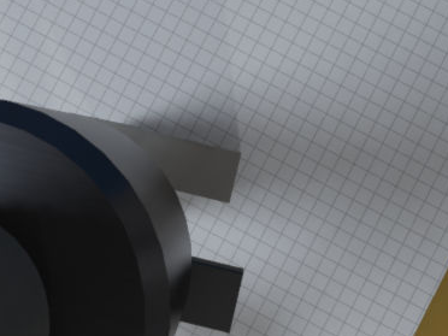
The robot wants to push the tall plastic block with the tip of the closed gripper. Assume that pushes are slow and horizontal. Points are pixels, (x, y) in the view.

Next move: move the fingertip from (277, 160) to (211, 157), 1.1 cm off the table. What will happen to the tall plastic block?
It slides along with almost no turn.
